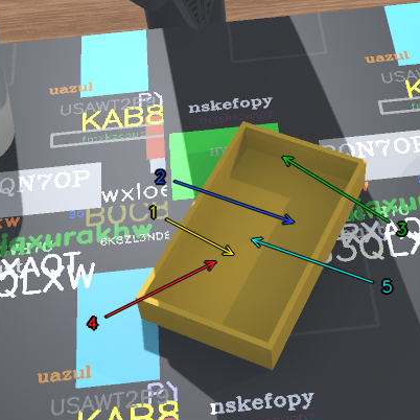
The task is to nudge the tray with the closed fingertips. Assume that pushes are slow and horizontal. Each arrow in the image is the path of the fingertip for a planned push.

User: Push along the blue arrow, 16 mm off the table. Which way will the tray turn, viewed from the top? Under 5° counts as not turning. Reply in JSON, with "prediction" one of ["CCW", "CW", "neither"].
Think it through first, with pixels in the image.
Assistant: The push goes from (174, 181) to (292, 222).
In the image, it goes mostly right.
The center of mass is at (257, 241). Projected to the push's height, it's at (256, 235).
The push's line passes above the center of mass.
Pushing right, above the center of mass, turns it clockwise.
Answer: {"prediction": "CW"}
